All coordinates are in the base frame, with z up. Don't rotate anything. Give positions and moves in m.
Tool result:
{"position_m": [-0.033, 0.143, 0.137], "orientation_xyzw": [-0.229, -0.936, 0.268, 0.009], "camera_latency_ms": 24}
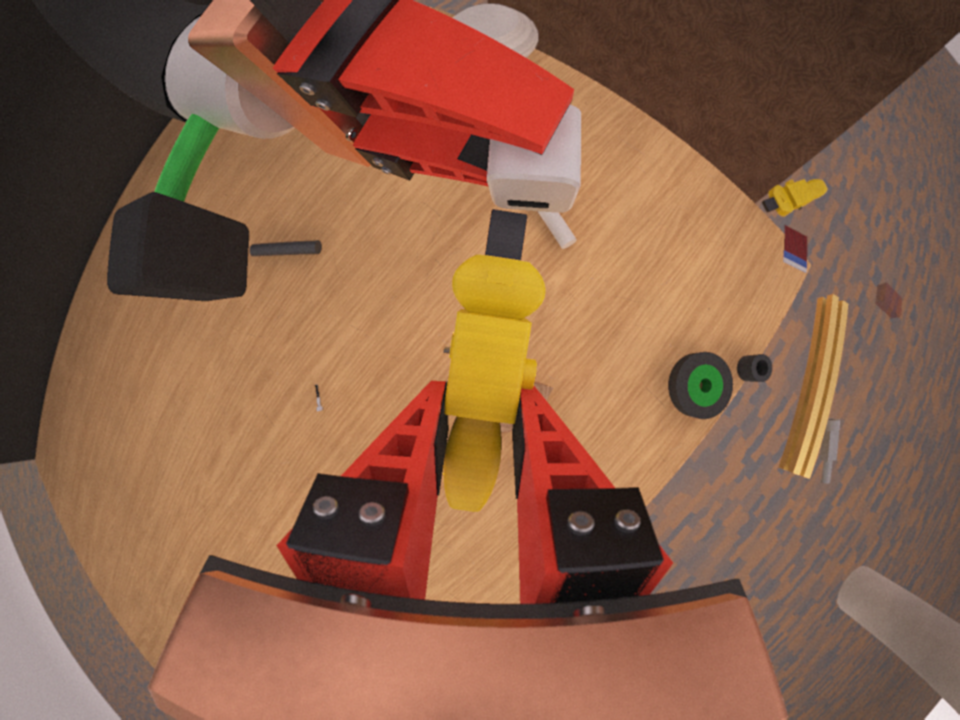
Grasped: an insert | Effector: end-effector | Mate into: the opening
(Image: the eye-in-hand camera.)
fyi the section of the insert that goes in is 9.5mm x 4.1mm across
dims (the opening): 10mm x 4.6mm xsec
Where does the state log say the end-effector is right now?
[-0.033, 0.143, 0.137]
